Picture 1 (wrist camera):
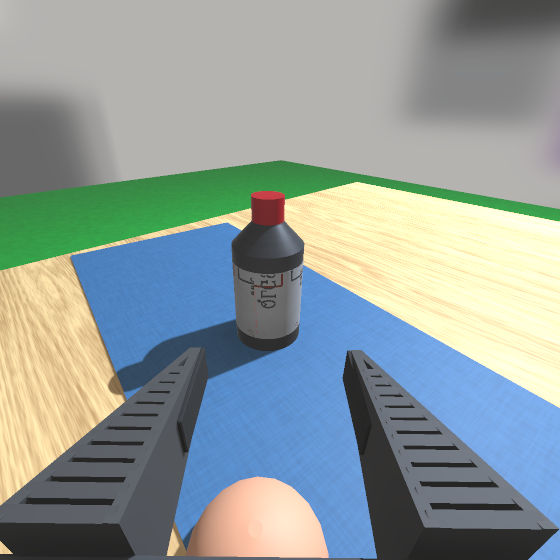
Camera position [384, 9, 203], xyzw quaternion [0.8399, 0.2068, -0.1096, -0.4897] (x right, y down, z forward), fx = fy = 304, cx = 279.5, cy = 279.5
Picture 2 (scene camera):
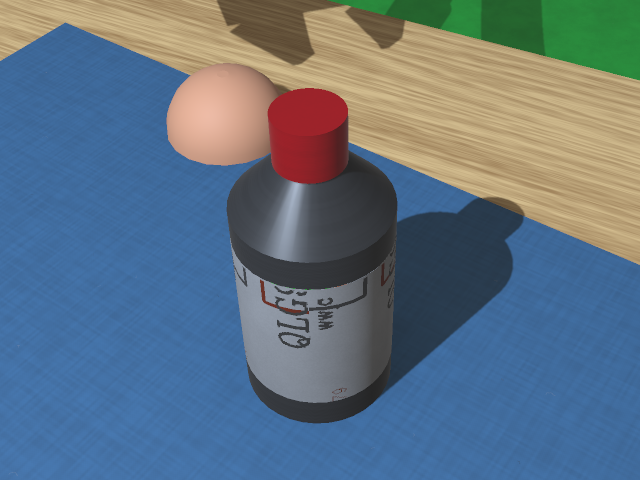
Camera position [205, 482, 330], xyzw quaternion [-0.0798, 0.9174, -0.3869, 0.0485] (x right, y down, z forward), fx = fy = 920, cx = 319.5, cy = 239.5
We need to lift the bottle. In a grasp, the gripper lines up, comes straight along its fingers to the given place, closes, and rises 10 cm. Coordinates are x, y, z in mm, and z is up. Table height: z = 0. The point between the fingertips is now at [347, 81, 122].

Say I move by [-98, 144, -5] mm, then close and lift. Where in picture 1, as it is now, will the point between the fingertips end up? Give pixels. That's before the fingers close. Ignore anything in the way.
[252, 220]

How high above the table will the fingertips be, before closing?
118 mm

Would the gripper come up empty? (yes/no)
yes

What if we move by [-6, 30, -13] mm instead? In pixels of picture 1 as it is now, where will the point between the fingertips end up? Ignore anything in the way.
[293, 337]

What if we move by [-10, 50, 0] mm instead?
[304, 292]

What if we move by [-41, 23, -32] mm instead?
[226, 352]

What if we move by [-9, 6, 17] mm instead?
[260, 309]
